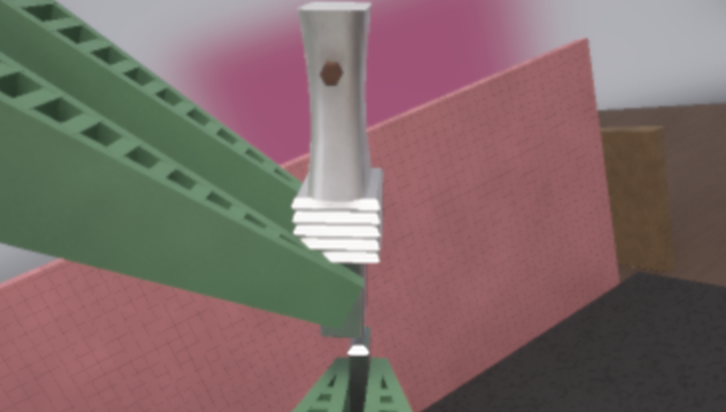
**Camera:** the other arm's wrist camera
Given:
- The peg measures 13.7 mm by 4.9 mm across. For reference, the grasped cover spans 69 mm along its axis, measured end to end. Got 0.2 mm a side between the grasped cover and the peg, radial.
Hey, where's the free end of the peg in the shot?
(360, 336)

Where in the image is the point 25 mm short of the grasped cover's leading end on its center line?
(342, 223)

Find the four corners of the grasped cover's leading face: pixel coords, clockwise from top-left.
(328, 303), (366, 304), (362, 338), (320, 337)

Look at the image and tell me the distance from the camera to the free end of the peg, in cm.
17.0 cm

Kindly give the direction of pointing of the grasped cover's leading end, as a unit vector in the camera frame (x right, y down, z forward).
[-0.01, 0.85, 0.53]

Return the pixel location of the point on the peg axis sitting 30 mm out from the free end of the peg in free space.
(358, 220)

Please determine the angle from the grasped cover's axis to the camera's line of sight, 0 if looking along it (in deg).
63

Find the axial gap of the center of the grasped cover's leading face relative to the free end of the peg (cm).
0.35

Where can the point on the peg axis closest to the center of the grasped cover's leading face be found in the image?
(360, 323)

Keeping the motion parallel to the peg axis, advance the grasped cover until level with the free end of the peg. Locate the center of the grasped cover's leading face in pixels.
(344, 332)

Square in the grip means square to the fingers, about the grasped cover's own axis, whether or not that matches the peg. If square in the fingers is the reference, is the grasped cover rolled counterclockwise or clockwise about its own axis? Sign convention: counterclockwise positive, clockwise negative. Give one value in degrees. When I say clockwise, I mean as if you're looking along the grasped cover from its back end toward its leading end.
0

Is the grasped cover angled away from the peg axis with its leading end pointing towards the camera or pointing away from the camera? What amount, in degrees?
0°

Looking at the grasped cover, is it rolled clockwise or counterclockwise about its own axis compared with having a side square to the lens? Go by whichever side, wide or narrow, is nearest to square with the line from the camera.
Clockwise
